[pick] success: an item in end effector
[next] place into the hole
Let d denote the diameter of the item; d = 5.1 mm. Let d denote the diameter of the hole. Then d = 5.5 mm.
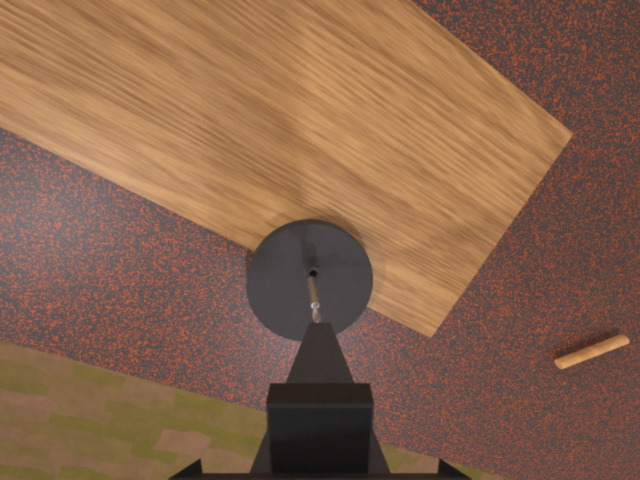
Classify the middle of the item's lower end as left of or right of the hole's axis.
left

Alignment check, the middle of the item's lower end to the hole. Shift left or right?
right

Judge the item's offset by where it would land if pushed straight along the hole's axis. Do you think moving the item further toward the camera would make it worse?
No

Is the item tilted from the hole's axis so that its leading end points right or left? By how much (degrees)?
4° right

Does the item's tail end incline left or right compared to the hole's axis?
left

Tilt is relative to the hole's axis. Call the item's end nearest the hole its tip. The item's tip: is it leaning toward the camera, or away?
toward

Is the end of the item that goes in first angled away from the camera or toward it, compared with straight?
toward

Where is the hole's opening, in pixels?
(313, 274)

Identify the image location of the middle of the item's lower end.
(310, 279)

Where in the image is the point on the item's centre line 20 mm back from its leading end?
(313, 297)

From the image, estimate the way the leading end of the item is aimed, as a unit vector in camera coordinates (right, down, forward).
[-0.12, -0.46, 0.88]

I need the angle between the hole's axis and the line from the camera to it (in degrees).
23

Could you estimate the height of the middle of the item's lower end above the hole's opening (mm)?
2.8

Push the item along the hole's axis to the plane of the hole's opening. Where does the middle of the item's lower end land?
(310, 277)
